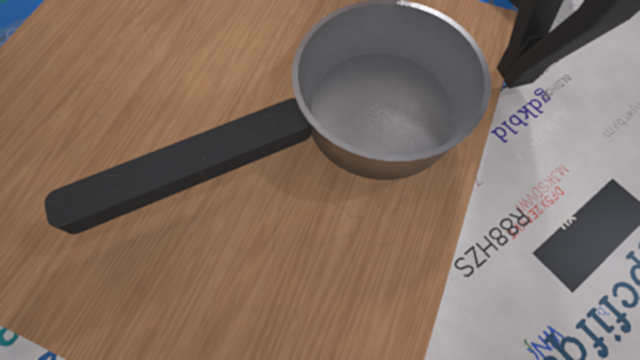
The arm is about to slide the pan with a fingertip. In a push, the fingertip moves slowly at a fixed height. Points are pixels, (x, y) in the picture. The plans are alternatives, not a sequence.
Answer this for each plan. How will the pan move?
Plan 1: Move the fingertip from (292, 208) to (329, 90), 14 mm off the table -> It slides, and turns clockwise by about 40° (seen from above).
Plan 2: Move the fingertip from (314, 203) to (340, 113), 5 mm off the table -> It slides, and turns clockwise by about 30° (seen from above).
